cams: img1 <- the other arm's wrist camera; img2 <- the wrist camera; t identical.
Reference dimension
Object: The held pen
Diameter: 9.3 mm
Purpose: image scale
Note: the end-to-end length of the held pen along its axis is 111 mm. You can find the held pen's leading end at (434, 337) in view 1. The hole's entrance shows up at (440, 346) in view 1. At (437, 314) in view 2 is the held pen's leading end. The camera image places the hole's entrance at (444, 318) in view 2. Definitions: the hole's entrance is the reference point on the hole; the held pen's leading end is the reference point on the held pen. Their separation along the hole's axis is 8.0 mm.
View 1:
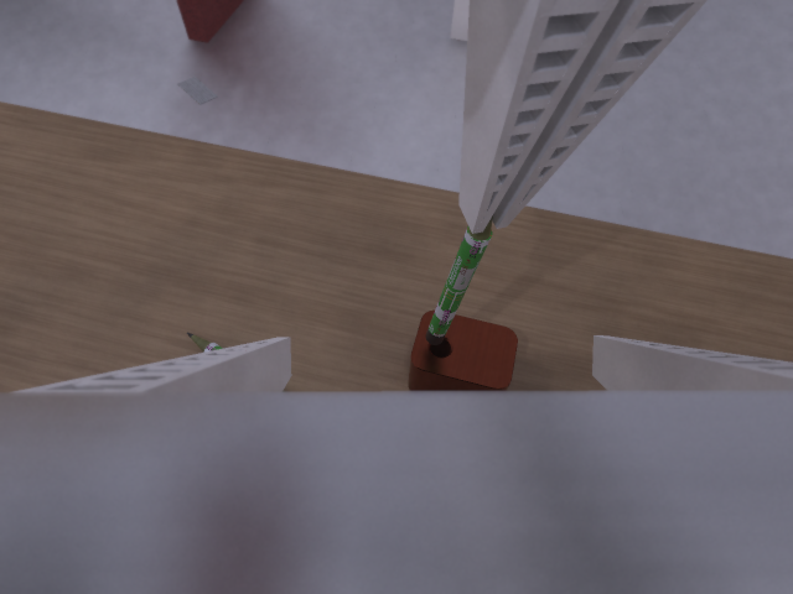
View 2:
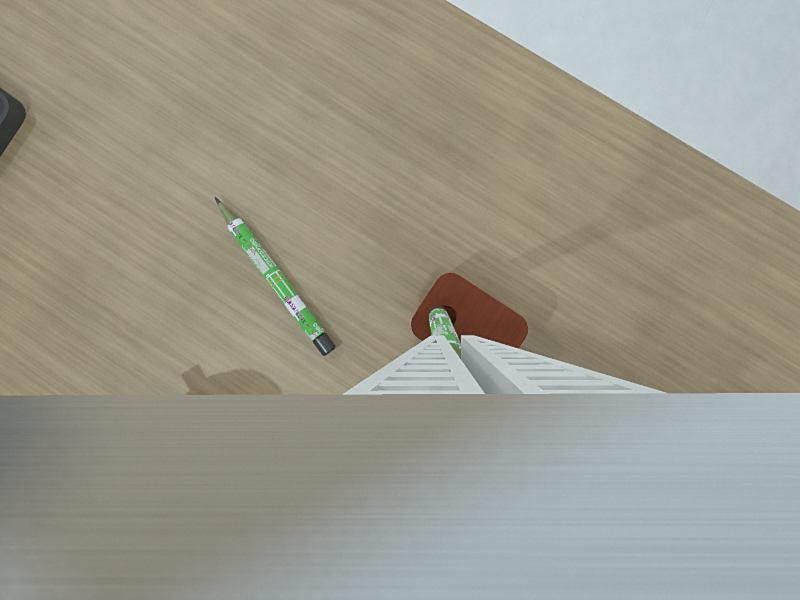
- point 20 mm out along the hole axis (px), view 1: (444, 327)
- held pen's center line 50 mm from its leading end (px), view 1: (454, 289)
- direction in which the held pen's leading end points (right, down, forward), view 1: [-0.11, 0.48, 0.87]
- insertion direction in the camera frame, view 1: [-0.02, 0.56, 0.83]
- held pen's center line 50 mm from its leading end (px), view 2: (443, 333)
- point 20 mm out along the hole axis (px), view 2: (444, 320)
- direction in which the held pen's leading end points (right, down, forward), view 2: [0.01, -0.11, 0.99]
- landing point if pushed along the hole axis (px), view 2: (437, 314)
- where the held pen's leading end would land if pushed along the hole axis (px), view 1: (432, 345)
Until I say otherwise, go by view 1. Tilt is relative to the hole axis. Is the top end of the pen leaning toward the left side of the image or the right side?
Right side
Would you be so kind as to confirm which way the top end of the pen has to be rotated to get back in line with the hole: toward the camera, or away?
Away
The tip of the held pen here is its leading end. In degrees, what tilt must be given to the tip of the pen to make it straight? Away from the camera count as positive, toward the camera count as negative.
-4°
